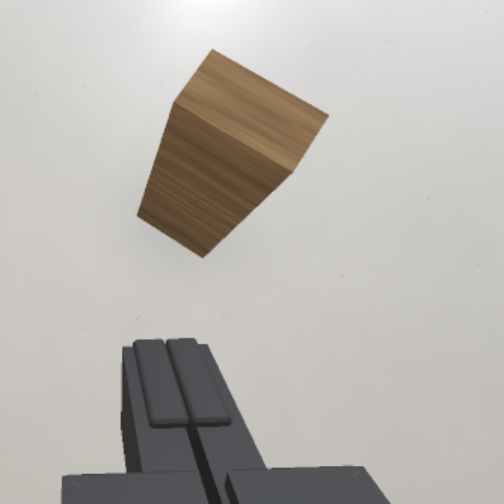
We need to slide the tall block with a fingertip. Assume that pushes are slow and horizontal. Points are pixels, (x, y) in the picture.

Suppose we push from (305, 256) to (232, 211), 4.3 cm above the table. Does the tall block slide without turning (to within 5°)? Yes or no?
Yes

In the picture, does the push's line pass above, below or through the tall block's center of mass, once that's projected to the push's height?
Through it

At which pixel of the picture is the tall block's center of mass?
(206, 179)
